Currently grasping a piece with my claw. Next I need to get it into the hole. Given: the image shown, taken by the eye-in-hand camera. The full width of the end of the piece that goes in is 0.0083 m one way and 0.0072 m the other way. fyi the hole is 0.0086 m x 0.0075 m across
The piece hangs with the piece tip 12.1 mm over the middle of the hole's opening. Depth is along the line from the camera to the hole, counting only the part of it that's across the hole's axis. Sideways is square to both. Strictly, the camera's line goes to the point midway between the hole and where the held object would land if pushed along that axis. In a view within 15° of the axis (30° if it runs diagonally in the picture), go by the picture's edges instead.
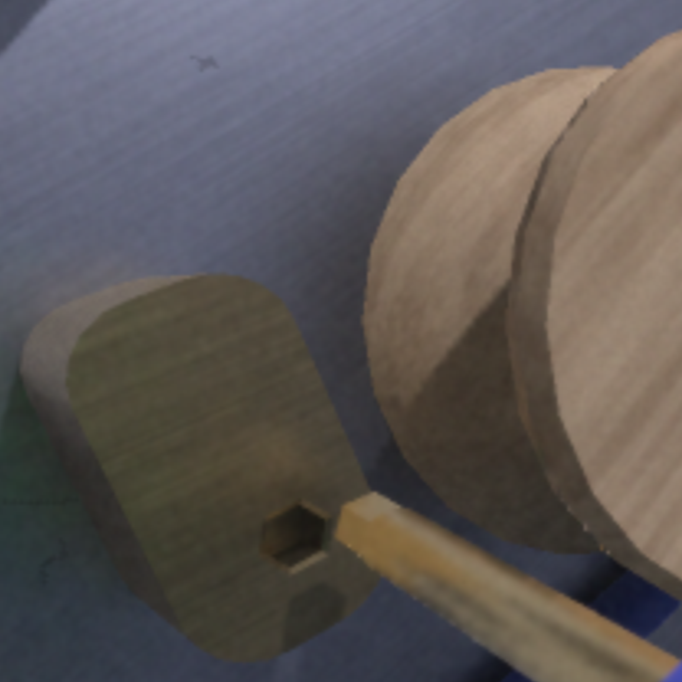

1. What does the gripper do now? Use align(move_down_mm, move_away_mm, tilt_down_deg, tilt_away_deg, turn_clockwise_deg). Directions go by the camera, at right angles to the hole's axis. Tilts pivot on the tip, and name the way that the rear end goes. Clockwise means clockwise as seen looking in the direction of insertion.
align(5.0, -2.7, -4, -4, -4)
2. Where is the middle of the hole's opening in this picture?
(296, 536)
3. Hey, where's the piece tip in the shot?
(365, 522)
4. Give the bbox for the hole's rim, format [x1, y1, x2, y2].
[265, 506, 326, 566]
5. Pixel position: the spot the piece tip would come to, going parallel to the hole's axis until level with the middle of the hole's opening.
(334, 510)
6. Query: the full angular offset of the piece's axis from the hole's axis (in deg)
6°
